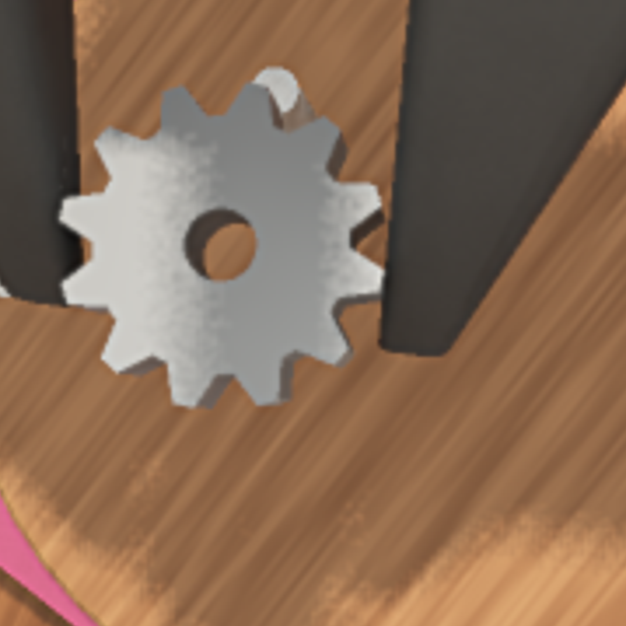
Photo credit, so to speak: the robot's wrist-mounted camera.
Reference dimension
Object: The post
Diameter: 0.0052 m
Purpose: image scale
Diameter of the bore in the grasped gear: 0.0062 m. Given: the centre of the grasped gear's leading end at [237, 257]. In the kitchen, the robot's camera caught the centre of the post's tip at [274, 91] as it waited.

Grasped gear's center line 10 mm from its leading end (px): [224, 247]
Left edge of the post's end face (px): [251, 91]
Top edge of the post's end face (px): [274, 67]
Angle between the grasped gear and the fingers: 42°

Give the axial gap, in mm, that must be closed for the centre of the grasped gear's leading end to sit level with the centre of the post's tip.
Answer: Unclear when looking along the axis: probably 32 to 53 mm. A side view would help.
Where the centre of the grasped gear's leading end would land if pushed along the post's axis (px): [274, 271]

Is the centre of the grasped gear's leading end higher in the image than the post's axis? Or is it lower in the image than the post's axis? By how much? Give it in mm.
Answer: Lower, 20 mm

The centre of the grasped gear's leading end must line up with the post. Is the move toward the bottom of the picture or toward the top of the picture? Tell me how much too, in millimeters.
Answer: Up, 20 mm
